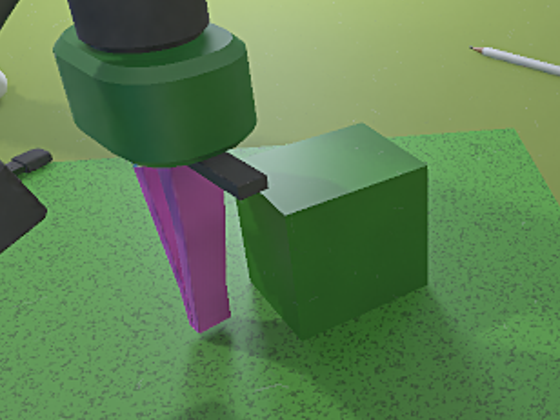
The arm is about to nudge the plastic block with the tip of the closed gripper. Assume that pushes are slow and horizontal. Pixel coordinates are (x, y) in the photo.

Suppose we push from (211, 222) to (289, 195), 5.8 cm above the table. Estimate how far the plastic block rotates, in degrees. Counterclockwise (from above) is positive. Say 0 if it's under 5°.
0
